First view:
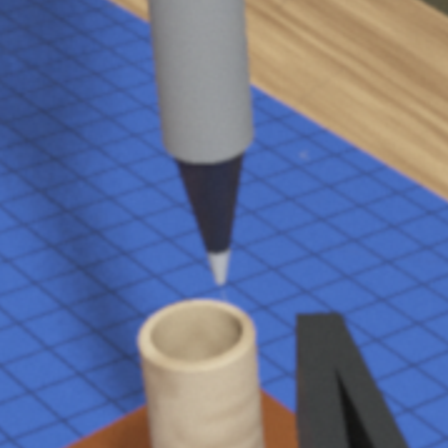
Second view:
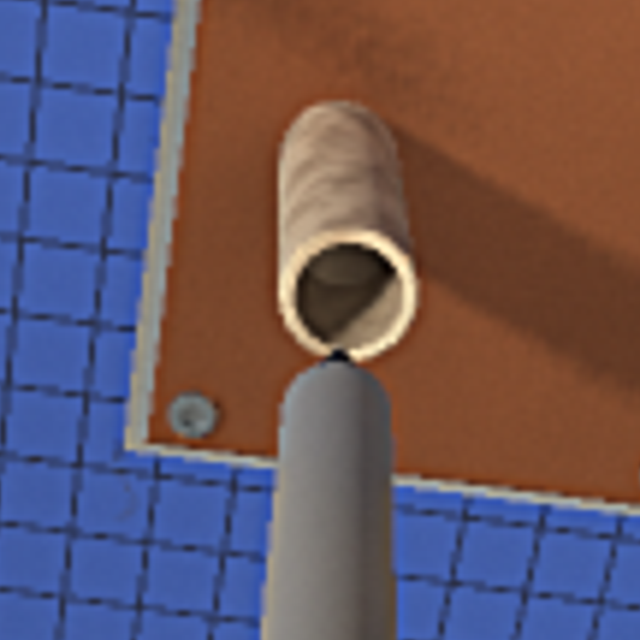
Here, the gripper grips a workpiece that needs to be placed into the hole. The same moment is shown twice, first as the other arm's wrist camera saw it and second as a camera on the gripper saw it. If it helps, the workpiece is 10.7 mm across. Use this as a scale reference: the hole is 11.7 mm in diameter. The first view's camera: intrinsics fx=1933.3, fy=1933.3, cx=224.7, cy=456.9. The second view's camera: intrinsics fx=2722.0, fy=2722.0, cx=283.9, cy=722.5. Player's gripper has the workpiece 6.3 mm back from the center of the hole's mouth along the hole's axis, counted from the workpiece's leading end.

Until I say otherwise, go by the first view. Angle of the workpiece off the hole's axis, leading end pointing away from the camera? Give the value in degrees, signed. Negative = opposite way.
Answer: 2
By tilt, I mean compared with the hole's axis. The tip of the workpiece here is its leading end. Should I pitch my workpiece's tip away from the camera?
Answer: No.
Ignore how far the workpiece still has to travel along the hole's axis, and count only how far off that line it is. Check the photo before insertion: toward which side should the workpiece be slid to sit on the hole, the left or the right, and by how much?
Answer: The left, 3.6 mm
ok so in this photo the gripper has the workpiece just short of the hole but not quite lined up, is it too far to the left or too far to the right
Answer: too far to the right
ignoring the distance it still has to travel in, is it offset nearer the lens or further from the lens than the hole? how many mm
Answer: further from the lens, 1.7 mm
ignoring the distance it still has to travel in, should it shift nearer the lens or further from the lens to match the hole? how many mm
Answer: nearer the lens, 1.7 mm
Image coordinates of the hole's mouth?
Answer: (196, 332)
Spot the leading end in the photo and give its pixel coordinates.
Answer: (220, 281)
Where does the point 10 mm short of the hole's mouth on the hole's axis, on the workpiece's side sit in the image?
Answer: (189, 266)
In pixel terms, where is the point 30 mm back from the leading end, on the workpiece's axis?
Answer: (201, 70)
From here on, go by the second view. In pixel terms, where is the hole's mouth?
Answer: (349, 296)
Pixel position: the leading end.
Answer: (339, 349)
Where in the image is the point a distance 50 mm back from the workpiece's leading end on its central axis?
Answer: (332, 521)
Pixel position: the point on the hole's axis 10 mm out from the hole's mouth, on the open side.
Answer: (351, 326)
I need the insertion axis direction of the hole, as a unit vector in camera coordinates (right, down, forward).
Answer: [0.00, -0.44, 0.90]
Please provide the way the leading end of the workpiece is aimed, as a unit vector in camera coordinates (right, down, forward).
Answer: [0.03, -0.42, 0.91]
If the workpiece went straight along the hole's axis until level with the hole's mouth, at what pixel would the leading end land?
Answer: (338, 330)
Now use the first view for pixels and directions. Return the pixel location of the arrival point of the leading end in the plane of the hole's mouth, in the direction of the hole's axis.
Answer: (224, 322)
